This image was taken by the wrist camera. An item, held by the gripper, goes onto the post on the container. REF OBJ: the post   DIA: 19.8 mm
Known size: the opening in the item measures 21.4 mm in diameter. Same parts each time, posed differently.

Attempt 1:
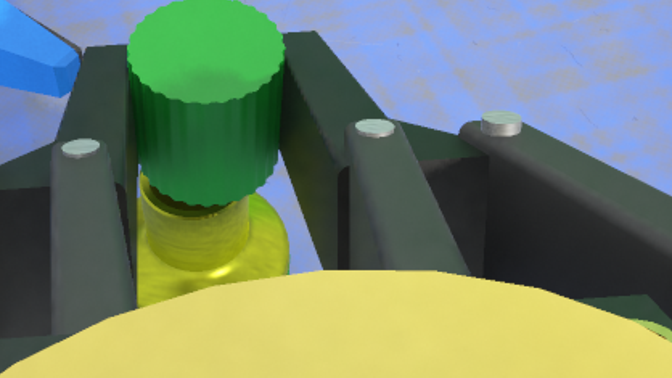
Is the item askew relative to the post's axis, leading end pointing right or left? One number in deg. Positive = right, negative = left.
-2

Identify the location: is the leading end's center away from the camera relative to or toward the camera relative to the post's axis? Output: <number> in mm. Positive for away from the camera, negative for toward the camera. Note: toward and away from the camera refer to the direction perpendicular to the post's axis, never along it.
0.9

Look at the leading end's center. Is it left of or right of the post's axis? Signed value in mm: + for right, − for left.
3.0
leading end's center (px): [207, 150]
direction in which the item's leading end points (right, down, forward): [0.05, 0.70, 0.71]
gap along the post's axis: 5.5 mm

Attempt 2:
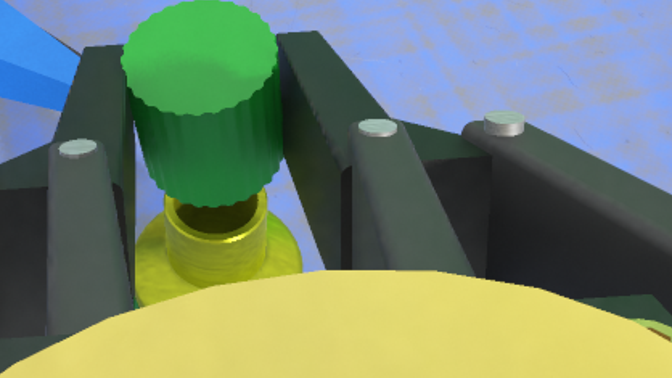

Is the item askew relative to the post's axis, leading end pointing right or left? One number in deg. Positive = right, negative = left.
5

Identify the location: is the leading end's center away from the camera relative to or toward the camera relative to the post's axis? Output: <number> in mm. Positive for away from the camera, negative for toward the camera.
0.0

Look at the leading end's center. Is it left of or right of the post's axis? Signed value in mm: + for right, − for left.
-0.1
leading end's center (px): [213, 148]
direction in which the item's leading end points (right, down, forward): [0.15, 0.65, 0.75]
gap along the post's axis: 14.5 mm
